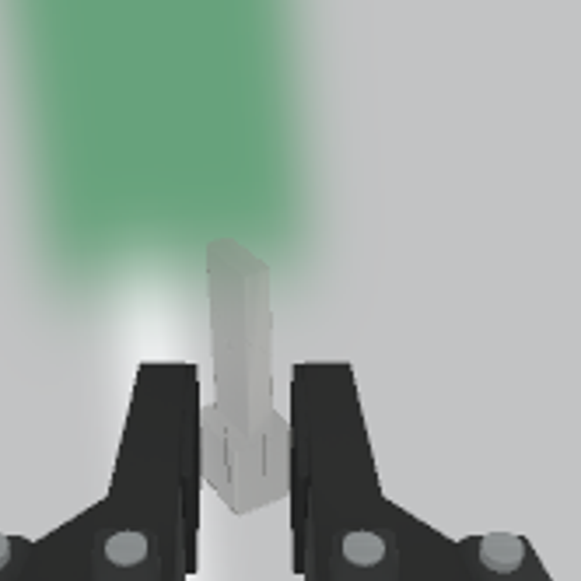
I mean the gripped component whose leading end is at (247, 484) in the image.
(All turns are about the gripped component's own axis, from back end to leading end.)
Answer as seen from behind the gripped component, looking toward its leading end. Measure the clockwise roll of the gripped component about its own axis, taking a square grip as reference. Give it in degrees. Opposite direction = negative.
-30
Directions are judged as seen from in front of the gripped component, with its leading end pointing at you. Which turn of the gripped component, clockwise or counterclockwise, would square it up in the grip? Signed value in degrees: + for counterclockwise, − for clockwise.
30
